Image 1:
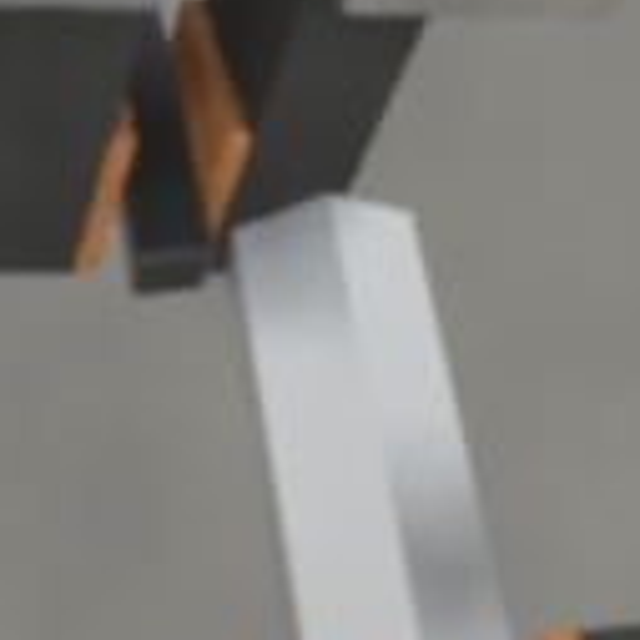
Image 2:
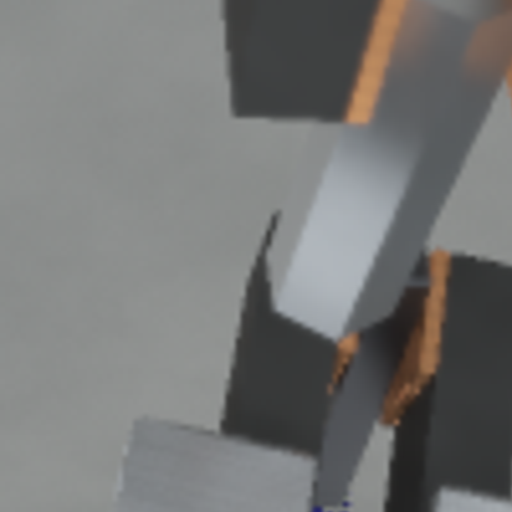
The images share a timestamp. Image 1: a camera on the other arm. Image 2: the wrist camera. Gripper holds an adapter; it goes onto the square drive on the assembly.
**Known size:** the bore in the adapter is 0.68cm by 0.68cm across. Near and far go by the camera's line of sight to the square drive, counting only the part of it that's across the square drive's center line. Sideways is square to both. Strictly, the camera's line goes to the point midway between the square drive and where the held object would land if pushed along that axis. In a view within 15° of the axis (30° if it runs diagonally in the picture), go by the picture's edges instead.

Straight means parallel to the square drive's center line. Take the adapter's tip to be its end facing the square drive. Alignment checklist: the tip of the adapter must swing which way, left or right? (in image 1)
left

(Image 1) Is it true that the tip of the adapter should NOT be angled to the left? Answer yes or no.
no

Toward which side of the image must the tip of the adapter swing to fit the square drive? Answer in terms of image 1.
Left

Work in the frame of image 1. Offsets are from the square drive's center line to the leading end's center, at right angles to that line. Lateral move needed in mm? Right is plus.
-11.0 mm

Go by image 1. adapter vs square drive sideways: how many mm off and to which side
11.0 mm, right

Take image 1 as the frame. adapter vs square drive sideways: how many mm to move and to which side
11.0 mm, left

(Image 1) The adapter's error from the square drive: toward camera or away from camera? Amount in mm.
Toward camera, 3.7 mm.

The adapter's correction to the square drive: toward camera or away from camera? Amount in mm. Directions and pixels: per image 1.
Away from camera, 3.7 mm.

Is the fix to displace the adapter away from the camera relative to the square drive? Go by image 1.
Yes
